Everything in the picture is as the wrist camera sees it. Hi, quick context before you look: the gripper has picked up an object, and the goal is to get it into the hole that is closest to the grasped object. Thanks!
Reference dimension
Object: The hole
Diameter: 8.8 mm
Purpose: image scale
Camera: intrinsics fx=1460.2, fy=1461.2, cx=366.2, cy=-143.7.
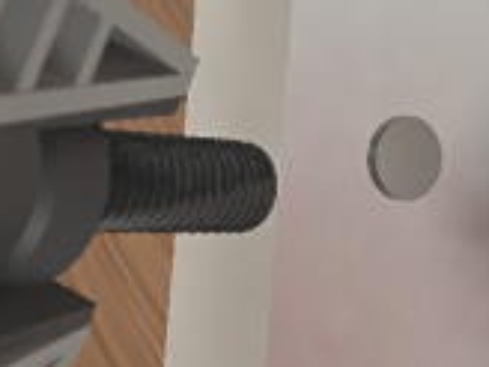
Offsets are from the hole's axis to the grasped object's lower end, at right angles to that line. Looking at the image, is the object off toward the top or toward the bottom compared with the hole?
It's off toward the bottom of the image.

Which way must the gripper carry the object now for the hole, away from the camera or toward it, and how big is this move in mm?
Toward the camera, 1.2 mm.

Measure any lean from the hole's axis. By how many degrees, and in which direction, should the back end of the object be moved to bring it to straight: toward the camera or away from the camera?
3°, toward the camera
